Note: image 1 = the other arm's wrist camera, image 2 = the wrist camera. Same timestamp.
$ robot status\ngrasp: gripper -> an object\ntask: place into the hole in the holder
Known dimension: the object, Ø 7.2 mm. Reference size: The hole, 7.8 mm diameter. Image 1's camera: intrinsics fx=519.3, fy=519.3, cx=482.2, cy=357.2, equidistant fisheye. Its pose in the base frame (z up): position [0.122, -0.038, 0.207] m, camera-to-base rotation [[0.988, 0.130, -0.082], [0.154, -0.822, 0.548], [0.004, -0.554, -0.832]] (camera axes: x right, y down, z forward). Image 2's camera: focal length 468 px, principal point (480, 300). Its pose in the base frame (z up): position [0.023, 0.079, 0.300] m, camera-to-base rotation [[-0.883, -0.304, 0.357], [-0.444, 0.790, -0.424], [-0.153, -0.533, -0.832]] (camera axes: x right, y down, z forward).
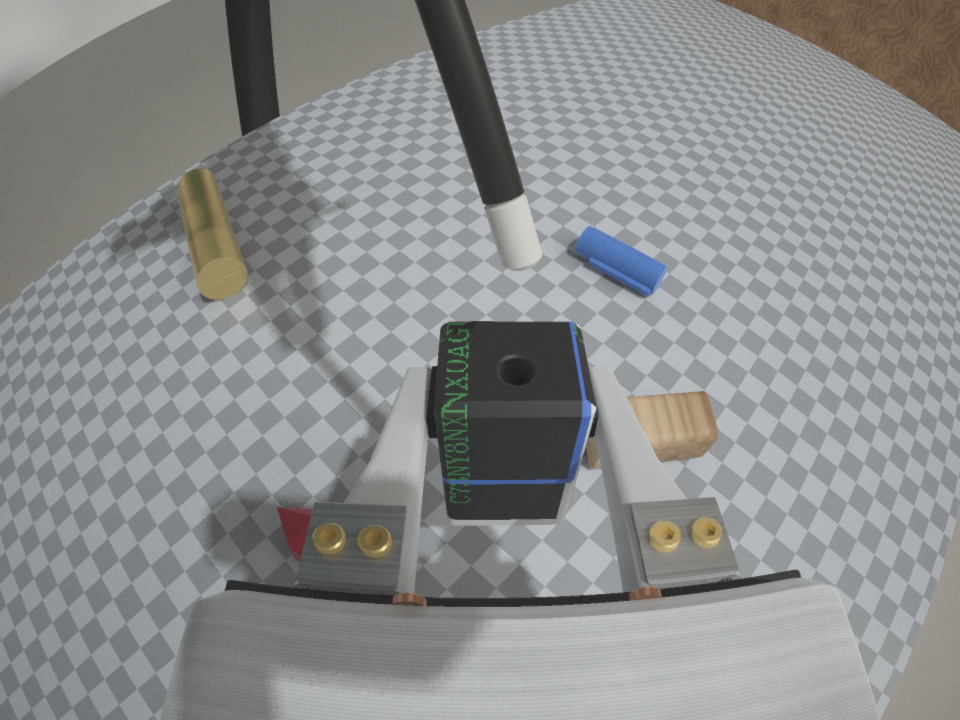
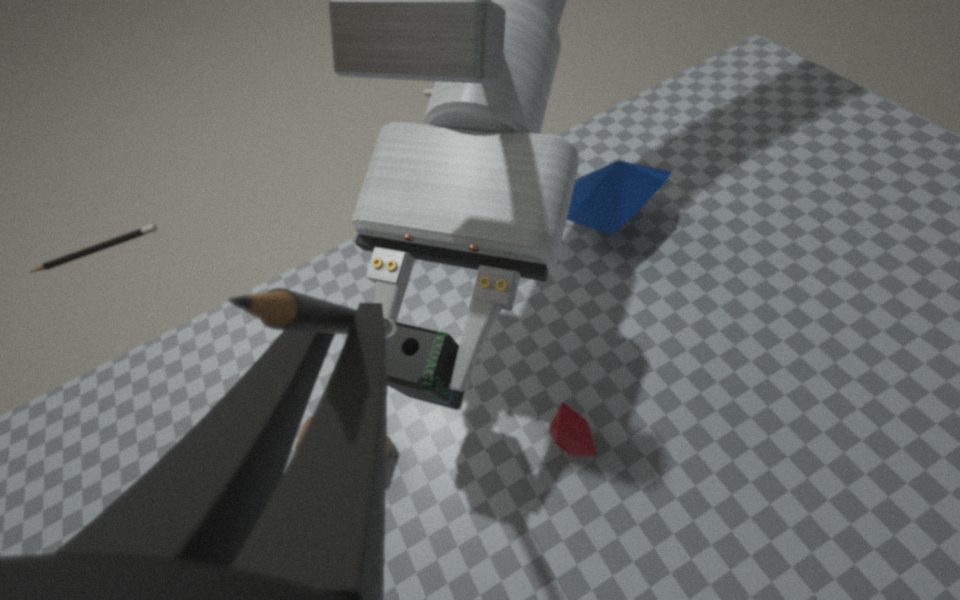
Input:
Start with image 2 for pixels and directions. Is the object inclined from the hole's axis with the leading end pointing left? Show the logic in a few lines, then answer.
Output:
Leading end at (388, 328)
50 mm back along its center line: (359, 323)
If it were straight, that would be at (326, 275)
The difference has a component of 33.3 px right
At about 3.06 px/mm, that's 33.3 / 3.06 = 10.9 mm
Its tail end leans asin(10.9 / 50) = 13° that way, so its leading end points left
Answer: yes
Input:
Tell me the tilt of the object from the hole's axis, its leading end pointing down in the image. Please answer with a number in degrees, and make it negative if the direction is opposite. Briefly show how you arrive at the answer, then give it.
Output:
Leading end at (388, 328)
50 mm back along its center line: (359, 323)
If it were straight, that would be at (326, 275)
The difference has a component of 45.8 px down in the image
At about 3.07 px/mm, that's 45.8 / 3.07 = 14.9 mm
Its tail end leans asin(14.9 / 50) = 17° that way, so its leading end points up in the image
Answer: -17
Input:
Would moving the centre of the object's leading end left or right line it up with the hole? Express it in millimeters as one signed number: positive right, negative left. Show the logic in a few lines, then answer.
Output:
Leading end at (388, 328), hole at (410, 346)
Gap along the axis ≈ 26.7 mm
Pushed straight in, it lands at (410, 347)
Its miss has a component of 0.0 px right
Scale that way ≈ 2.09 px/mm
Offset = 0.0 / 2.09 = 0.0 mm
Answer: 0.0
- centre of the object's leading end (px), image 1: (523, 264)
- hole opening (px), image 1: (516, 369)
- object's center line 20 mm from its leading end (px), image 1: (490, 154)
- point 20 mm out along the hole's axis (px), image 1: (521, 294)
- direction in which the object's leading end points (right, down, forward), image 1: [0.29, 0.81, 0.51]
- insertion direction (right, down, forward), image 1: [0.00, 0.69, 0.72]
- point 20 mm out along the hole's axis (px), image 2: (394, 333)
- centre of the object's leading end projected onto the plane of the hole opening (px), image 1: (516, 369)
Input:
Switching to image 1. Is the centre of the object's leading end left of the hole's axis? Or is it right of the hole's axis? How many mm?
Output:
0.0 mm
